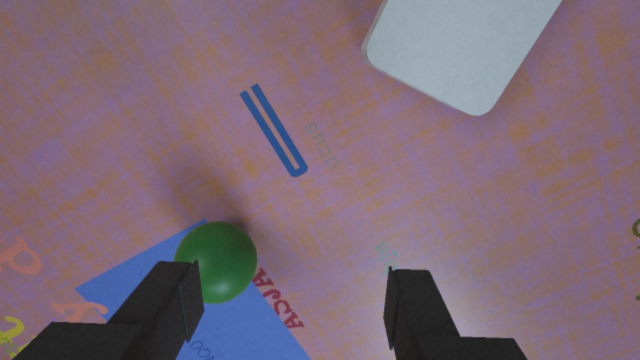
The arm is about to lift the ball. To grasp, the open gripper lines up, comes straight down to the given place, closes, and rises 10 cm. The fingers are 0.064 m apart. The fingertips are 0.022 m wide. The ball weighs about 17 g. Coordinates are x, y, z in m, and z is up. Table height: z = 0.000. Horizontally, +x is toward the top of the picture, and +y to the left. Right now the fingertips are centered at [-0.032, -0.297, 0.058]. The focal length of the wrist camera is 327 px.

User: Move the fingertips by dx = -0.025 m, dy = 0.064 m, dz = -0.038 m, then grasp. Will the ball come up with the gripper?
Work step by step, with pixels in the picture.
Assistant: Open fingertips: [107, 274] and [237, 279]
Their height above the table: 0.020 m
Way in: a finger hits the ball at [229, 284].
Answer: No

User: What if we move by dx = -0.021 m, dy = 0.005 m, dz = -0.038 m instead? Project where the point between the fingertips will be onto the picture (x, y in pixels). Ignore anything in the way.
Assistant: [292, 271]

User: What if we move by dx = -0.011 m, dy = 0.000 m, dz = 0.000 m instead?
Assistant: [294, 314]

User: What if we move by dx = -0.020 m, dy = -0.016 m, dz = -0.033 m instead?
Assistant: [336, 279]

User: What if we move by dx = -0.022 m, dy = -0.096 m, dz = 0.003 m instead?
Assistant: [562, 351]

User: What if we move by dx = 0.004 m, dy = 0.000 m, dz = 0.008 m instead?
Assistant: [290, 295]

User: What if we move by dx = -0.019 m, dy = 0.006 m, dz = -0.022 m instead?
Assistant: [286, 290]
